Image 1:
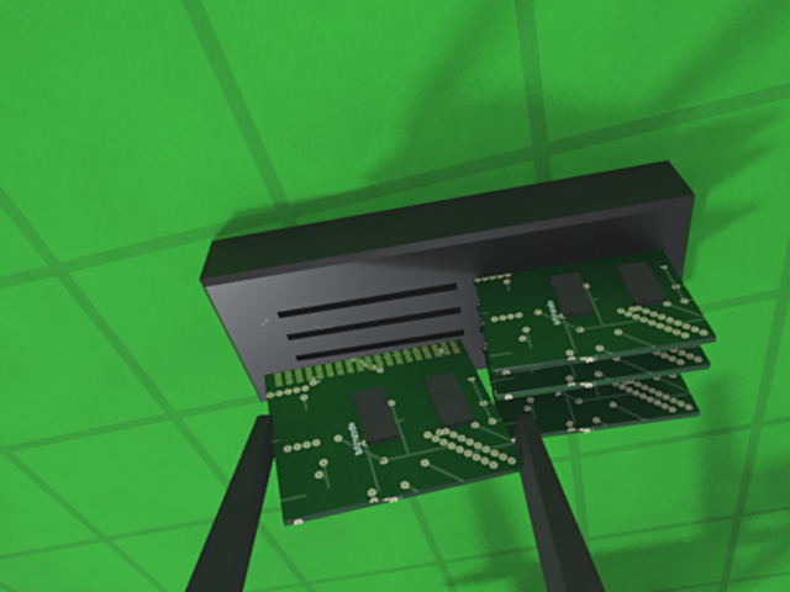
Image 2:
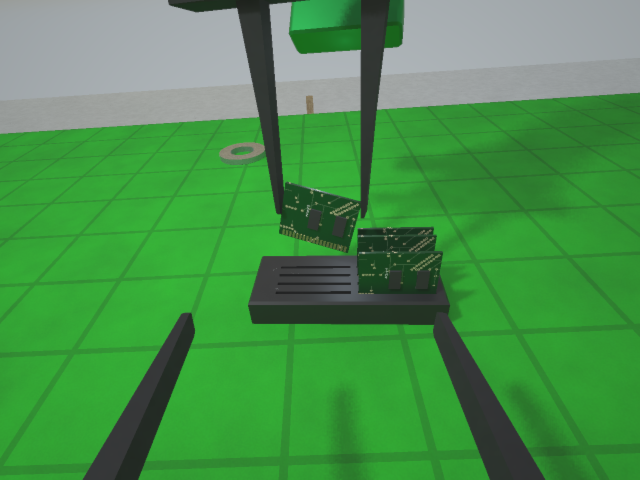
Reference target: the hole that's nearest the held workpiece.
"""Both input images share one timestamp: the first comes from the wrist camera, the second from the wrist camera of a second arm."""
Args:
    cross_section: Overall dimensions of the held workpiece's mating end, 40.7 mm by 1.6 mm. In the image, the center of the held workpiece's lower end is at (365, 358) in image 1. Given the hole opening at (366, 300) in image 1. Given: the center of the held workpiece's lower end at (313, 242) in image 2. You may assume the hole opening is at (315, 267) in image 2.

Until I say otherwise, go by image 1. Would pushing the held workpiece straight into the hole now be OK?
No. Tilt the held workpiece's back end 13 deg left and 2 deg away from the camera, pivoting on its leading end. Twist it 11 deg counterclockwise, as seen from its back end. Then guide it straight in.
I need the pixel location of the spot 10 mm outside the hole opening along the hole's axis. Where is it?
(366, 331)
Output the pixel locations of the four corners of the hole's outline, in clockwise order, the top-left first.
(276, 311), (456, 282), (457, 289), (279, 318)
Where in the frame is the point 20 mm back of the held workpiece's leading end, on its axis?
(389, 434)
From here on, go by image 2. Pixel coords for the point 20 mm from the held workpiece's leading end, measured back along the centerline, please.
(319, 213)
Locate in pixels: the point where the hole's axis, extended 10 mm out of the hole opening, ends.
(314, 253)
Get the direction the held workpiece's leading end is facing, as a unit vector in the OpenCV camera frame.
[-0.16, 0.79, 0.59]
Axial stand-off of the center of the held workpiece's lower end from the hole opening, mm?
17.8 mm
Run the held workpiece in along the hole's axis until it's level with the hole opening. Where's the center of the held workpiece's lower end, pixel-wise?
(315, 267)
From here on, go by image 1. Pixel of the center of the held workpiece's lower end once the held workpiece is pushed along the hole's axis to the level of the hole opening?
(365, 301)
